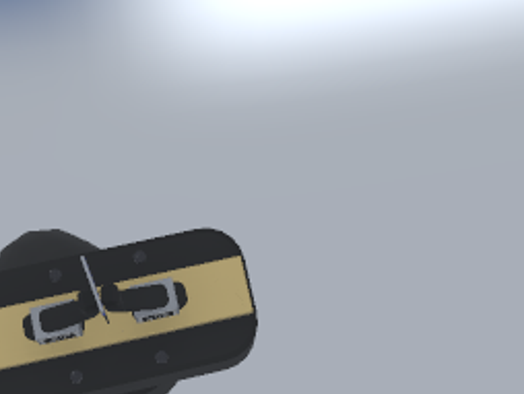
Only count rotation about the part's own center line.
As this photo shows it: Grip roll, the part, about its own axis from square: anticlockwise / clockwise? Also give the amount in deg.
8.1° anticlockwise

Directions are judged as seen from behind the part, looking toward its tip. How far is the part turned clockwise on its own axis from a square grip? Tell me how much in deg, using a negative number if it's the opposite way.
8.1

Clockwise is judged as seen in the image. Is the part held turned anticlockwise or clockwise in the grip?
anticlockwise
